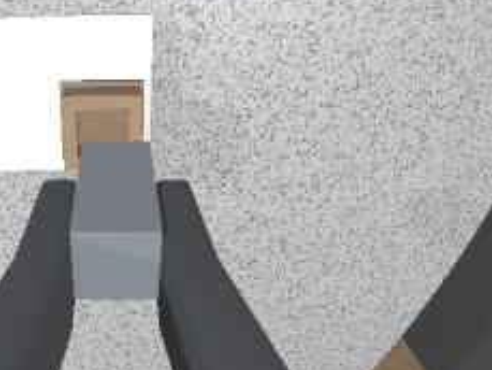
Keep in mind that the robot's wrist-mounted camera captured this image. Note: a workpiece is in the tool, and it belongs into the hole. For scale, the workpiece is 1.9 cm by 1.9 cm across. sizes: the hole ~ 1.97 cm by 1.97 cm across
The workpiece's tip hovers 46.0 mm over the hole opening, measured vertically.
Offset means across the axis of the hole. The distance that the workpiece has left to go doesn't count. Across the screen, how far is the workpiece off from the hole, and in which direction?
4 mm to the right
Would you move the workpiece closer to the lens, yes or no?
No
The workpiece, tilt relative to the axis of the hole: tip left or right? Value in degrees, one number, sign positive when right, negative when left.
2
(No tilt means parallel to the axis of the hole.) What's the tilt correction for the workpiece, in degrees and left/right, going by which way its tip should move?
2° left
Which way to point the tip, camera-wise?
Away from the camera.
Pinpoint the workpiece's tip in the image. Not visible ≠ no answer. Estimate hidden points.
(116, 169)
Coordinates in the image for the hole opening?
(102, 133)
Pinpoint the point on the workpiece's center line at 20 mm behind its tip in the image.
(116, 207)
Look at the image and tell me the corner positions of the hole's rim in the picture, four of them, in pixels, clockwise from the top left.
(76, 109), (128, 108), (127, 157), (77, 157)
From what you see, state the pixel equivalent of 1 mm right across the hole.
2.6
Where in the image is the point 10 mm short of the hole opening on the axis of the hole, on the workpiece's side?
(102, 143)
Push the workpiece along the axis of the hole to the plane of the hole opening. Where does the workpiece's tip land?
(112, 119)
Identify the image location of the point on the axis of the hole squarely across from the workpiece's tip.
(103, 187)
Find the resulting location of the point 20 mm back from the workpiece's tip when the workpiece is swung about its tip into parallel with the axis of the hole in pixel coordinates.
(118, 202)
